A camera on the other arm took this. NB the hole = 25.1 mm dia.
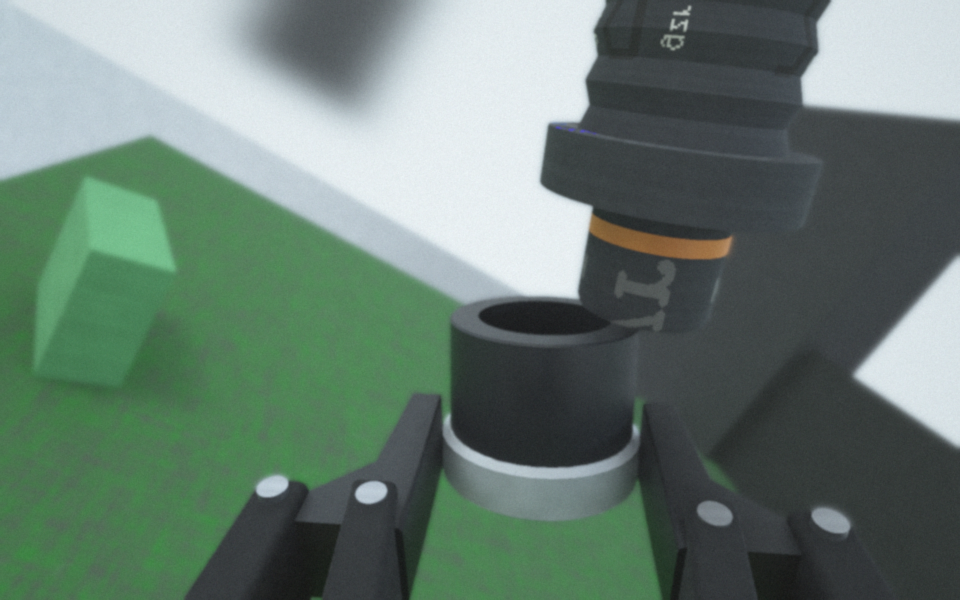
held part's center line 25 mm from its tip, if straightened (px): (650, 170)
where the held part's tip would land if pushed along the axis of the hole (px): (639, 318)
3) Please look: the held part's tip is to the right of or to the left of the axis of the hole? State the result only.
right
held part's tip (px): (640, 307)
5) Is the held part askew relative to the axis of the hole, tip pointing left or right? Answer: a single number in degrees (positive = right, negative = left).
-7.1
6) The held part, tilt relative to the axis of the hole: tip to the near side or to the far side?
far side
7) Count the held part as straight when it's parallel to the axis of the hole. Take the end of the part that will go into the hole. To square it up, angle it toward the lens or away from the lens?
Toward the lens
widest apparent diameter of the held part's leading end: 128 px
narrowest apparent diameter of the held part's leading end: 40 px
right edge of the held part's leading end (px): (703, 318)
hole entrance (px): (544, 316)
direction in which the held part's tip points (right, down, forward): [-0.11, 0.93, 0.36]
